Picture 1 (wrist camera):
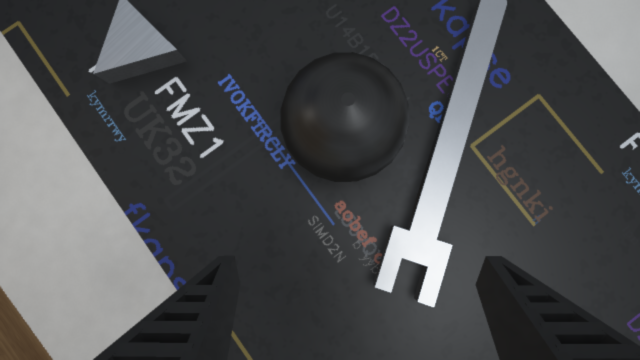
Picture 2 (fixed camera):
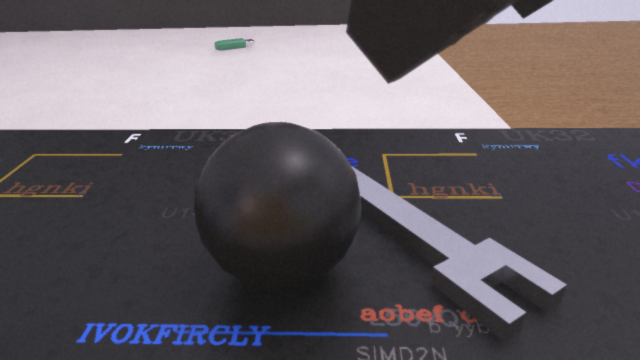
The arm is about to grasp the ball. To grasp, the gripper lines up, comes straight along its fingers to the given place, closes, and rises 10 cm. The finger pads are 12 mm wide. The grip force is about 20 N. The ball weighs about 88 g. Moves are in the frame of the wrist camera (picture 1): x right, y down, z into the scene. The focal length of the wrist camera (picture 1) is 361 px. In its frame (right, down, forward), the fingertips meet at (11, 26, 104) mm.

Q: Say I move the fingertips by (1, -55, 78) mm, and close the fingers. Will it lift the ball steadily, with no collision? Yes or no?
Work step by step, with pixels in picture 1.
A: Open fingertips: (275, 123) and (414, 122)
Their height above the table: 37 mm
Way in: clear.
The fingers overlap it by 27 mm from their tips.
Width at the pads: 64 mm
Once gripped, the pads press on it about 15° from head-on.
Weight: about 88 g
Center of mass: (343, 119)
The pads can hold that.
Answer: Yes

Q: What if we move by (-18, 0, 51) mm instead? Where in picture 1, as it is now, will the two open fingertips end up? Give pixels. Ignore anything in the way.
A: (223, 240) and (386, 240)

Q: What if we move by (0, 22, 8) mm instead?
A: (243, 335) and (469, 335)

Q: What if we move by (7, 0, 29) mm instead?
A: (274, 251) and (465, 251)

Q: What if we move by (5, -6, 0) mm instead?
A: (253, 250) and (496, 251)

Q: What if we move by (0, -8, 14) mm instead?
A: (247, 236) and (461, 236)

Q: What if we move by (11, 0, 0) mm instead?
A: (276, 270) and (519, 270)

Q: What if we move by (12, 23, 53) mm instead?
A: (293, 292) and (454, 293)

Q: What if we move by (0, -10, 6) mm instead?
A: (242, 231) and (471, 231)
